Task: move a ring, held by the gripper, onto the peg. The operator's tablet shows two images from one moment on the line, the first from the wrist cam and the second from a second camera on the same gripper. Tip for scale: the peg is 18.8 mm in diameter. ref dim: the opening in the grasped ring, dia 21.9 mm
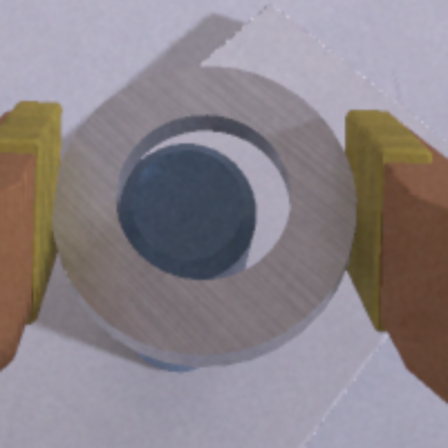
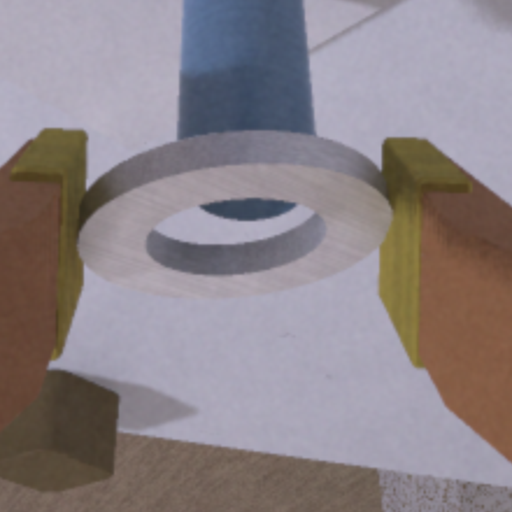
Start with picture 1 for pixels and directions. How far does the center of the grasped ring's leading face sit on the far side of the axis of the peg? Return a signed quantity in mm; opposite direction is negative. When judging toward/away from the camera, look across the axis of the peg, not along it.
-1.7
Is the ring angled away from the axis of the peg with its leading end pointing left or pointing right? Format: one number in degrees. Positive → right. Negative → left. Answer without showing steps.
6
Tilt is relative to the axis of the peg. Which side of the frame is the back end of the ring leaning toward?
Left
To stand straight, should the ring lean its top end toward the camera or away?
toward
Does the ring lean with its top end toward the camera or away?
away
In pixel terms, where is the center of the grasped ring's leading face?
(204, 206)
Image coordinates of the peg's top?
(187, 202)
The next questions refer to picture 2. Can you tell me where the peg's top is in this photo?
(247, 191)
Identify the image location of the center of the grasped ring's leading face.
(233, 207)
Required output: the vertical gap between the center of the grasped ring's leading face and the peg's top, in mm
3.4
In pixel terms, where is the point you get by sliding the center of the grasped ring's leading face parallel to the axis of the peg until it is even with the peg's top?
(232, 183)
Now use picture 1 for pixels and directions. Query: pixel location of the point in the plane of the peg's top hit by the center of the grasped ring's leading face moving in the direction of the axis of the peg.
(202, 217)
